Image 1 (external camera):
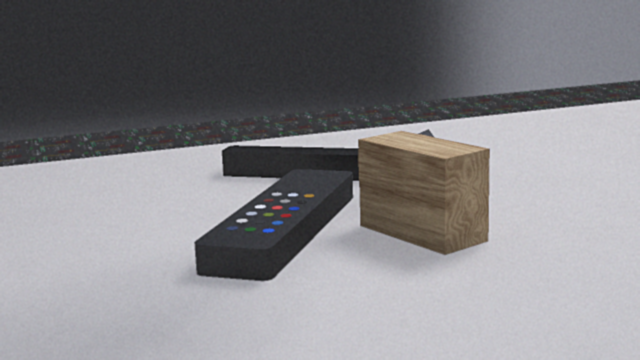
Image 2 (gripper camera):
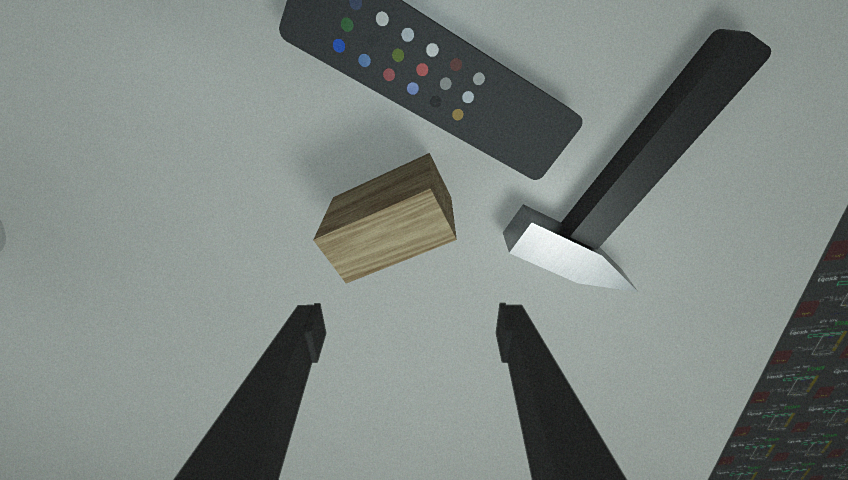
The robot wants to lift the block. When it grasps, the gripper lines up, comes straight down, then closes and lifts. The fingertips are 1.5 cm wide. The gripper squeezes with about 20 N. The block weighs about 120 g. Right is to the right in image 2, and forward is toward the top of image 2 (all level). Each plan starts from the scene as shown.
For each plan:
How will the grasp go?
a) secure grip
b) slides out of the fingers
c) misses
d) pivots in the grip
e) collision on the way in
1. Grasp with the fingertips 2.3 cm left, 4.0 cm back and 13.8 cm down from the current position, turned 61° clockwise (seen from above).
a
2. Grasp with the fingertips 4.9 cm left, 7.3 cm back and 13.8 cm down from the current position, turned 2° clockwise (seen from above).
b
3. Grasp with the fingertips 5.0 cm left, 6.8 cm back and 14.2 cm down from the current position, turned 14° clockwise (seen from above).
b
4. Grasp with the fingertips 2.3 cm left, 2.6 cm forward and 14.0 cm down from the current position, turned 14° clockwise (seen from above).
c
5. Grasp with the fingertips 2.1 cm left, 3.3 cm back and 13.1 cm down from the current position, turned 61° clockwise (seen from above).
a
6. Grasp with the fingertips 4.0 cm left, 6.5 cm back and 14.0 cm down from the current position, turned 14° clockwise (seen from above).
b
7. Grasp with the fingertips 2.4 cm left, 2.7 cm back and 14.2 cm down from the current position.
e
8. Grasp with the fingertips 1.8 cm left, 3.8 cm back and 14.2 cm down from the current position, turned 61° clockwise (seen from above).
a
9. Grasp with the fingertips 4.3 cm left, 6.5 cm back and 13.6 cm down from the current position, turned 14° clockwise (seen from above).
b
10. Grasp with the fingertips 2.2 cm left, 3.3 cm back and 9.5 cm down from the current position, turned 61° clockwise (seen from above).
c
